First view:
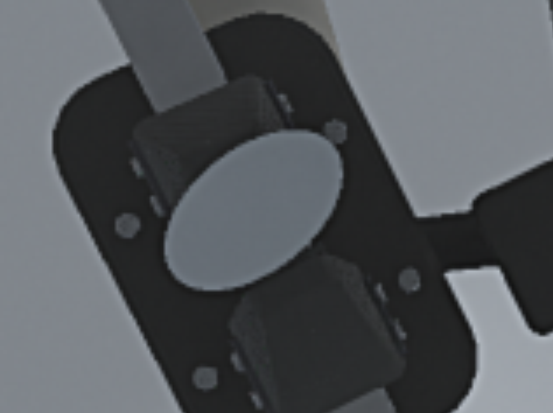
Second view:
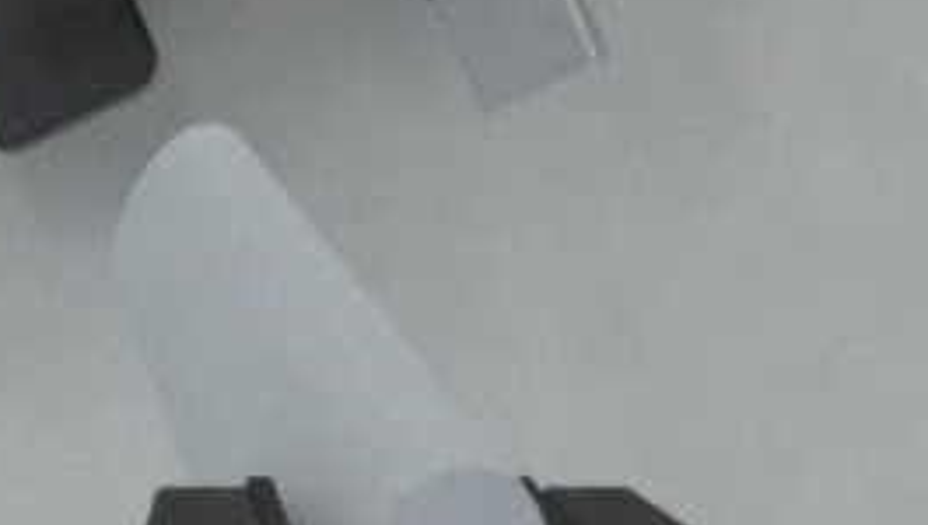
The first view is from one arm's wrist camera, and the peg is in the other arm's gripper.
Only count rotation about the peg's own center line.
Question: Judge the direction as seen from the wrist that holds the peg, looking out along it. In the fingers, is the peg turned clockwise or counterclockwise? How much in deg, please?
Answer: clockwise, 16°
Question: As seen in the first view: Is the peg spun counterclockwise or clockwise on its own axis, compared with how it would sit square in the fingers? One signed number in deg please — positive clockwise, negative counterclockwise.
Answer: -16
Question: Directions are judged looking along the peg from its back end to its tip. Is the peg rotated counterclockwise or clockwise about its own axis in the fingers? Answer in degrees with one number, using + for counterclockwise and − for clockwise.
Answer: -16
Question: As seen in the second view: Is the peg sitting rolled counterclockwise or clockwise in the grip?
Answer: clockwise
